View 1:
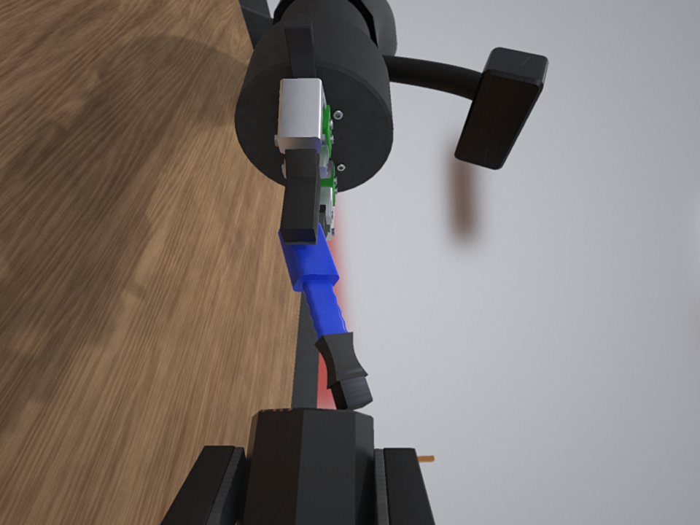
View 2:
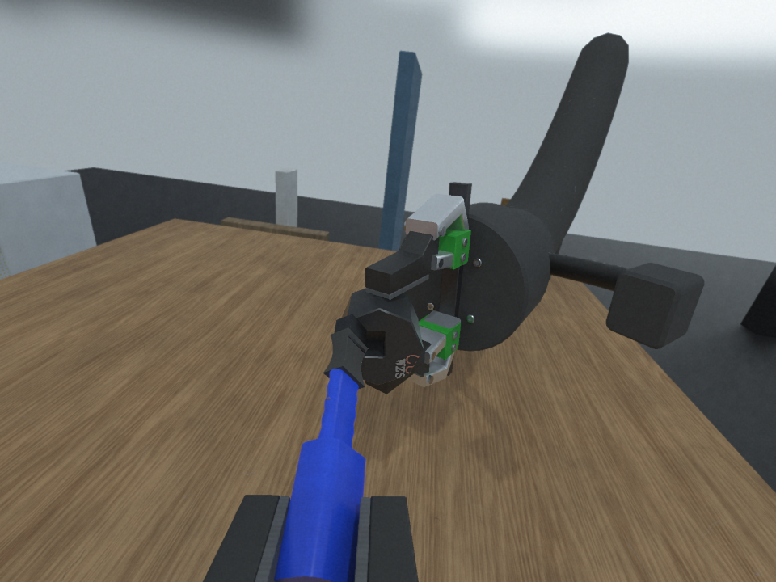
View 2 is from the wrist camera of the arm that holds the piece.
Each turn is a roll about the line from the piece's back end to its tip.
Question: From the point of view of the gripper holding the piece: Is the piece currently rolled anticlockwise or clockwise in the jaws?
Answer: Anticlockwise
